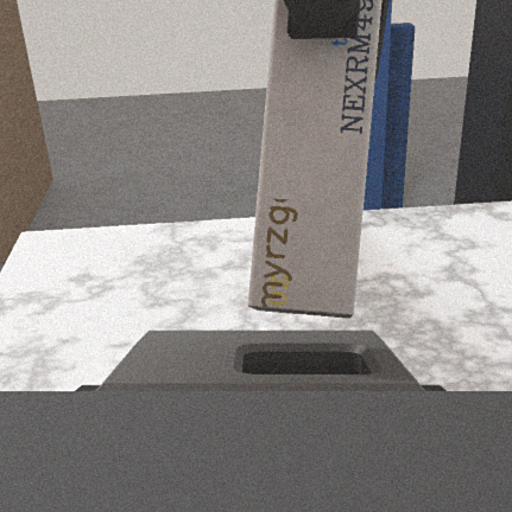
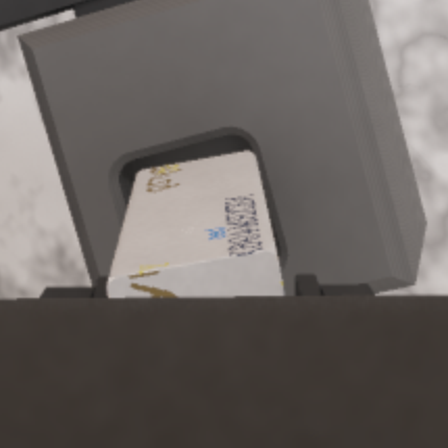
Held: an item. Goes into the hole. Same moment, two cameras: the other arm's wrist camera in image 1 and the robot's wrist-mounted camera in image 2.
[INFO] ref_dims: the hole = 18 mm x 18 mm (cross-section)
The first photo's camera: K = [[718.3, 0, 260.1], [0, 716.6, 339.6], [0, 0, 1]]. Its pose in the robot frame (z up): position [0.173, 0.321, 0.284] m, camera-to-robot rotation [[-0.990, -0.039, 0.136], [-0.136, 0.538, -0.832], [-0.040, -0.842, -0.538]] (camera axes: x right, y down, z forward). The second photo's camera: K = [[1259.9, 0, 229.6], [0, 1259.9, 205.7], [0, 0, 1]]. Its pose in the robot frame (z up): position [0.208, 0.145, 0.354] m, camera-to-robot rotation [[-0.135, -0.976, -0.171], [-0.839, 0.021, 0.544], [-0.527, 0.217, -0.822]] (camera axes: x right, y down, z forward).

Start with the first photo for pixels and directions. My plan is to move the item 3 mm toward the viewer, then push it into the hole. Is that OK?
Not yet. Swing the item's back end 4° to the left and 11° toward the viewer, pivoting on its leading end. Roll it 6° anticlockwise, as seen from its back end. Then make that move, and slide it straight in.
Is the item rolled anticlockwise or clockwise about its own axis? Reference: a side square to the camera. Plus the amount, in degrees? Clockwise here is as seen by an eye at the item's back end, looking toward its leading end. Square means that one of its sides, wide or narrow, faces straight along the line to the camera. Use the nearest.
Clockwise, 2°
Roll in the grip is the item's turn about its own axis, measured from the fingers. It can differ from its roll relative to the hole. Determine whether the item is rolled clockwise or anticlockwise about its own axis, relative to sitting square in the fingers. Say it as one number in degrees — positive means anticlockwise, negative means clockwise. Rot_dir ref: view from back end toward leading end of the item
10
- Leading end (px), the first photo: [301, 312]
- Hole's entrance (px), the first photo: [305, 357]
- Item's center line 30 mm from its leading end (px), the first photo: [320, 107]
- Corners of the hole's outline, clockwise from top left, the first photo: [243, 344], [359, 344], [377, 372], [240, 372]
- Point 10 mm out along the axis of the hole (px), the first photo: [305, 288]
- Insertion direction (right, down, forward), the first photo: [0.00, 0.98, 0.20]
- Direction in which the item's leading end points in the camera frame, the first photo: [-0.09, 1.00, 0.01]
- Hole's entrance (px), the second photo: [197, 217]
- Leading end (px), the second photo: [205, 218]
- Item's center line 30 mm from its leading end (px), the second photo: [205, 288]
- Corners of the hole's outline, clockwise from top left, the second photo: [111, 165], [245, 130], [284, 268], [150, 300]
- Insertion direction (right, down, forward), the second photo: [0.19, -0.18, 0.96]
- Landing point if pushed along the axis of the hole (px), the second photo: [215, 209]
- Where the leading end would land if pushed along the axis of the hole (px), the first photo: [301, 353]
